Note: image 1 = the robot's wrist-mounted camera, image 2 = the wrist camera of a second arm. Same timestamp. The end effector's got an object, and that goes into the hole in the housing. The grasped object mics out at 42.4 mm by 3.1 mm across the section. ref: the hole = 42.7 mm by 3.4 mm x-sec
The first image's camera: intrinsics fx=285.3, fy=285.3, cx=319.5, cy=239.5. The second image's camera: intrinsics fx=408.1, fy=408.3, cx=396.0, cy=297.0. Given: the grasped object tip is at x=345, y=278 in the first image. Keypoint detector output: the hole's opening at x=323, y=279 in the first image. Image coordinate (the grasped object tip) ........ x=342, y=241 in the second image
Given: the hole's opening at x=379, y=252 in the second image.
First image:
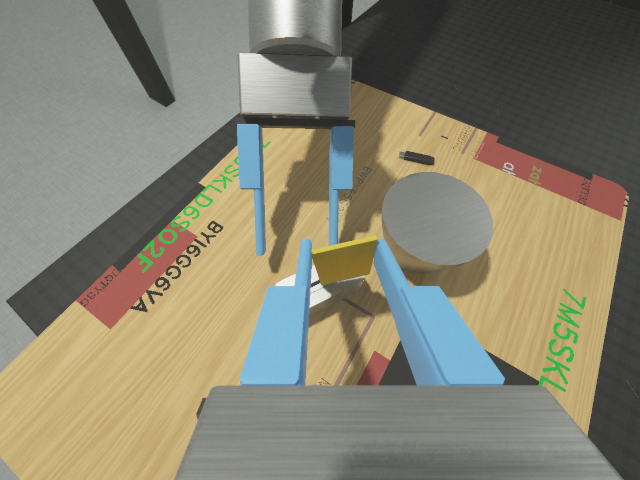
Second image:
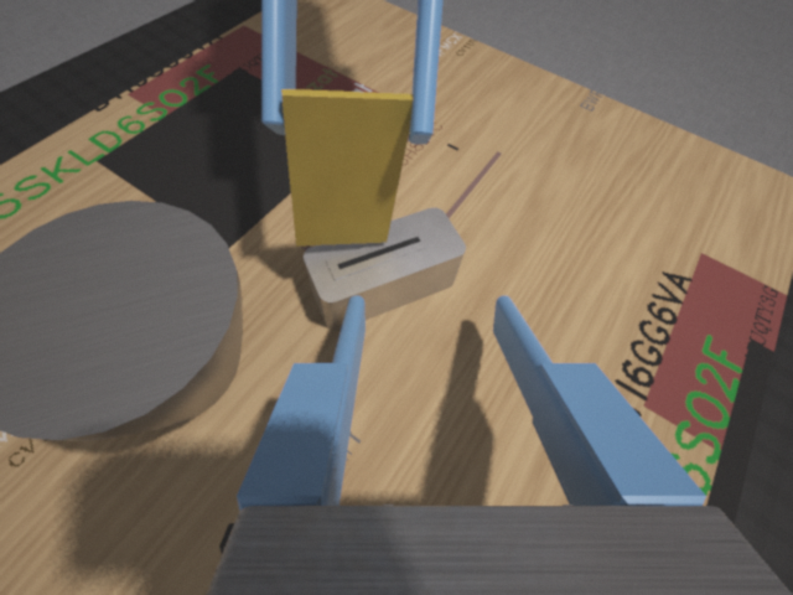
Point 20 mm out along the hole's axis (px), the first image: x=324, y=271
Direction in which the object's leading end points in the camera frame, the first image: [0.09, 0.40, 0.91]
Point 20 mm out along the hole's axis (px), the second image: x=380, y=226
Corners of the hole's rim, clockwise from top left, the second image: x=337, y=264, x=417, y=236, x=420, y=241, x=339, y=269
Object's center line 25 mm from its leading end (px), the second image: x=344, y=204
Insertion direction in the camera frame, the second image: [-0.06, 0.48, 0.88]
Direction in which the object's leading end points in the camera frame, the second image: [-0.15, 0.52, 0.84]
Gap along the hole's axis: 6 mm
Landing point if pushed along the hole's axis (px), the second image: x=342, y=248
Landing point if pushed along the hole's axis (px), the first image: x=344, y=280
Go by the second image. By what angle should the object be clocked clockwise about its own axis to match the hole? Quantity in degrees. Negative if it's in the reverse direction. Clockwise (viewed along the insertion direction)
-15
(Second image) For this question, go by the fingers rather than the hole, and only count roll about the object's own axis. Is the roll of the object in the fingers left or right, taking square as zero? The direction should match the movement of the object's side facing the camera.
Right
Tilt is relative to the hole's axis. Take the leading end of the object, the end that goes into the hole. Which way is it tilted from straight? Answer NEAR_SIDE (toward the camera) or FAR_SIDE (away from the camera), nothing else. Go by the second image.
NEAR_SIDE
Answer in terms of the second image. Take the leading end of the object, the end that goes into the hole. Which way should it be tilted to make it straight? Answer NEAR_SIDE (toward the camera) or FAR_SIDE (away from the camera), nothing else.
FAR_SIDE
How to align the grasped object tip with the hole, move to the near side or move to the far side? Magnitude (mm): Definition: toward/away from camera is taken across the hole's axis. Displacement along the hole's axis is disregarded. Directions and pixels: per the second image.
Near side, 3 mm
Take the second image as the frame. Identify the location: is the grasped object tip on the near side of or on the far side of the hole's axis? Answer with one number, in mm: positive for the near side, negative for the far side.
-3
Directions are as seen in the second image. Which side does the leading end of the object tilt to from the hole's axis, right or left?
Left
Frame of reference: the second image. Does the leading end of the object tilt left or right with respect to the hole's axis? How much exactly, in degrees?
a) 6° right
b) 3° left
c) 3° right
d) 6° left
d
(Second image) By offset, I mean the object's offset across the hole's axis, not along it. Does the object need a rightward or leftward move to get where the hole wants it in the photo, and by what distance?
Rightward, 18 mm
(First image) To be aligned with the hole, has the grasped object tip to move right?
No
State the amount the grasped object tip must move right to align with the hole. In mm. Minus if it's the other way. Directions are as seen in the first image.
-18
